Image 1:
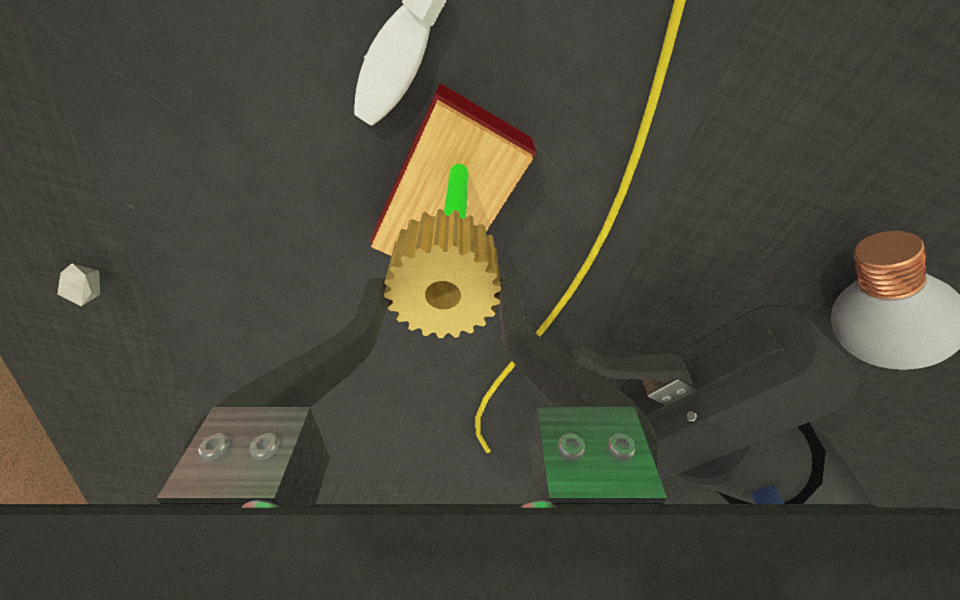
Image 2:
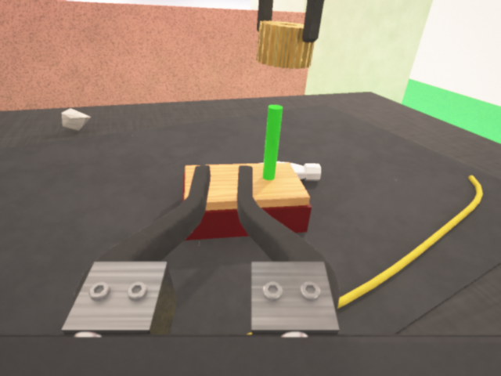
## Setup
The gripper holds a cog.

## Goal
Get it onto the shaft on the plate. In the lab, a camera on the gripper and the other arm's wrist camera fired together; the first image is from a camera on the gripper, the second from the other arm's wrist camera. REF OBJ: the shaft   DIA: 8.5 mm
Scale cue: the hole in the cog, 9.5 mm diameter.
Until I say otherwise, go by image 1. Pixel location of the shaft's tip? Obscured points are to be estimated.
(453, 226)

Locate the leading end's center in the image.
(445, 256)

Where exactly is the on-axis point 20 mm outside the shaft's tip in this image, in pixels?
(450, 258)

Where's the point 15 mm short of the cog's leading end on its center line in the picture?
(443, 285)

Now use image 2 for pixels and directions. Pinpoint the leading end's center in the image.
(283, 62)

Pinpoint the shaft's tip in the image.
(275, 107)

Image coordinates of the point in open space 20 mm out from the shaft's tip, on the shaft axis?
(278, 72)

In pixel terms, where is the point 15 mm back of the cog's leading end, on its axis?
(287, 33)

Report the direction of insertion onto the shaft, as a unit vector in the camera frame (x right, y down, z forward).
[-0.06, 0.86, 0.51]

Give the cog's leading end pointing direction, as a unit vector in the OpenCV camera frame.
[-0.08, 0.85, 0.53]

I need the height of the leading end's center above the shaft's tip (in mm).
24.6 mm

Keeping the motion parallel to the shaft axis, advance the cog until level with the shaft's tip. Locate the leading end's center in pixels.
(278, 105)

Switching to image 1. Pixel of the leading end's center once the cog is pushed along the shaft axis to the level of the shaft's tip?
(450, 217)

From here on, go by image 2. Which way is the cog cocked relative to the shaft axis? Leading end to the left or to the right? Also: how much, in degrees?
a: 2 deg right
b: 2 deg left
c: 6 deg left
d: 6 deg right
b

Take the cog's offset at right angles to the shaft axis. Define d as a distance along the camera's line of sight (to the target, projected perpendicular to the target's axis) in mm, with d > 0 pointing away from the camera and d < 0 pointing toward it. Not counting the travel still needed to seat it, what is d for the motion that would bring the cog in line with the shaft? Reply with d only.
-3.4
